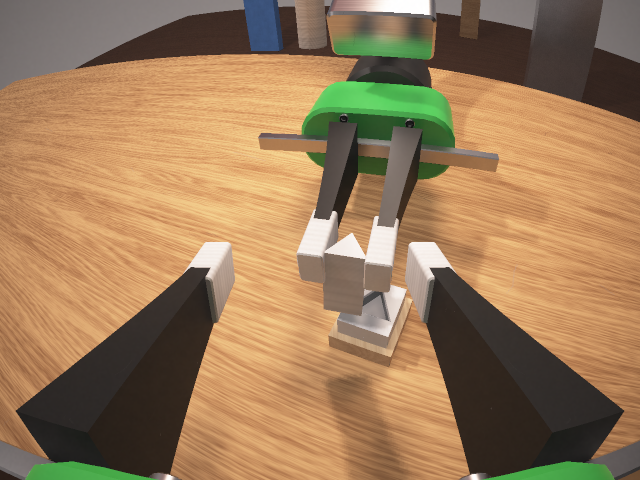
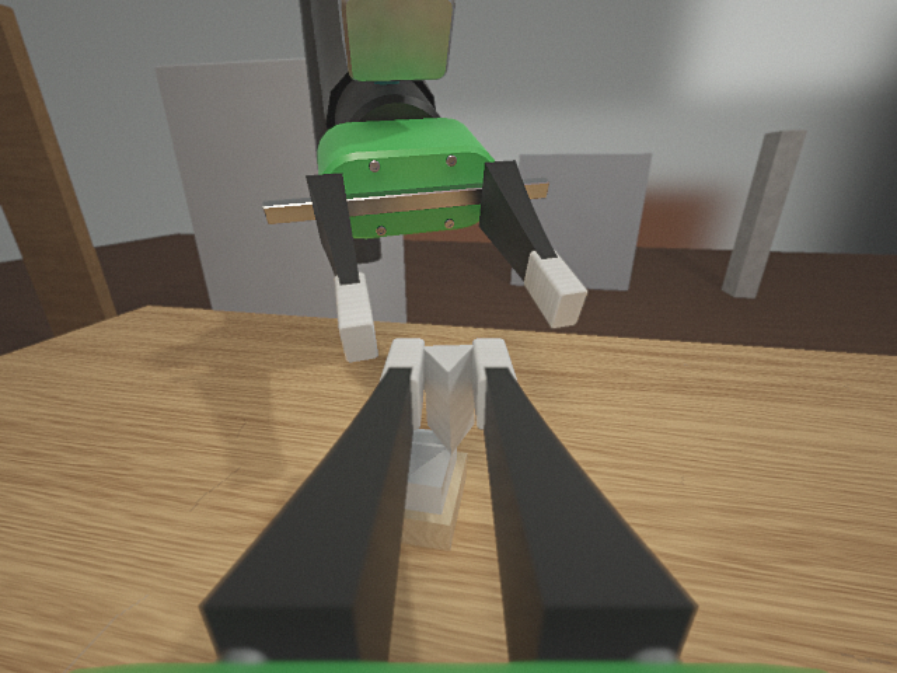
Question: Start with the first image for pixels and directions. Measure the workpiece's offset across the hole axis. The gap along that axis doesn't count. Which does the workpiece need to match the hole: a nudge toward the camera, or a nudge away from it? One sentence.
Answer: It needs a nudge away from the camera.
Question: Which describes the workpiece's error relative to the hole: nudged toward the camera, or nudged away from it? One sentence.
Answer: It's nudged toward the camera.
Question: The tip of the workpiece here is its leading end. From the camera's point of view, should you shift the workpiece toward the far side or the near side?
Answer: The far side
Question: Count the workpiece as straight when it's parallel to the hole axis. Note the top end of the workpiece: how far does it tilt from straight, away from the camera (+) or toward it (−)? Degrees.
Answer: 7°
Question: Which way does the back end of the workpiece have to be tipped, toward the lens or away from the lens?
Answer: Toward the lens
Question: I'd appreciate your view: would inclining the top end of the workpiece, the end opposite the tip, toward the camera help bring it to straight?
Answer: Yes
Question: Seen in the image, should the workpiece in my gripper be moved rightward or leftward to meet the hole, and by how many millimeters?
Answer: Rightward, 11.9 mm
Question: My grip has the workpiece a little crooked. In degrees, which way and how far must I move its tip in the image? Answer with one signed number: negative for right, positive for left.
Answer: -3°
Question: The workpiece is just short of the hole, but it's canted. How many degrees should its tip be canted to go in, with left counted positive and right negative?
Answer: -3°
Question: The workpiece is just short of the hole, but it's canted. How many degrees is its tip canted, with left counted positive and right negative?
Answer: +3°
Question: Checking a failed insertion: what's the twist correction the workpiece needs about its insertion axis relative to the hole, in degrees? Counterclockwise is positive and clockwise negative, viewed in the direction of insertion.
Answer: -11°
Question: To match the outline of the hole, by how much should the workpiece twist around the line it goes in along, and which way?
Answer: Clockwise, 11°.
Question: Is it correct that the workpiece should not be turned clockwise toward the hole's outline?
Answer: No
